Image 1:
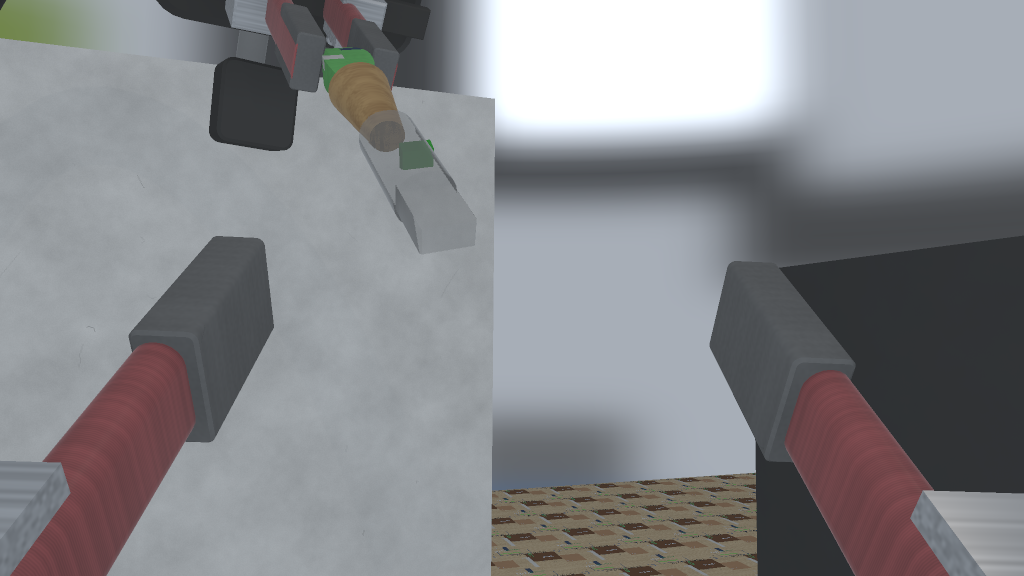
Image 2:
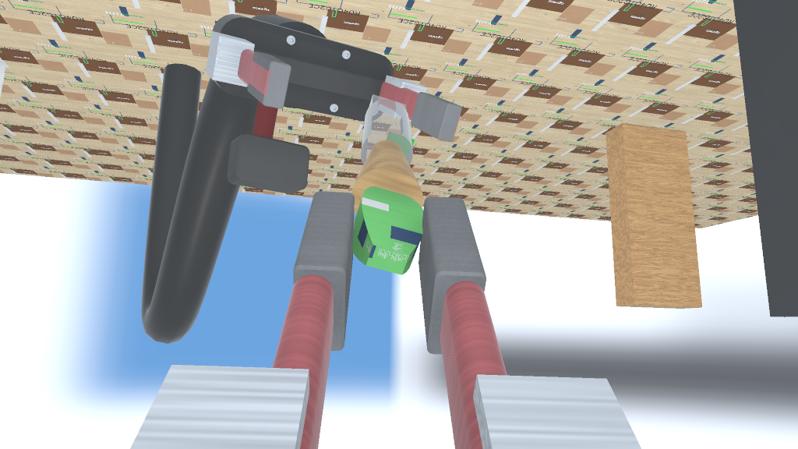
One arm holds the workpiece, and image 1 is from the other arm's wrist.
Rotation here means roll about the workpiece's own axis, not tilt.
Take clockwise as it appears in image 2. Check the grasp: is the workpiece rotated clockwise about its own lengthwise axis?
yes
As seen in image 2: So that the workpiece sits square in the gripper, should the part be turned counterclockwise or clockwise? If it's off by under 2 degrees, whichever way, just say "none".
counterclockwise
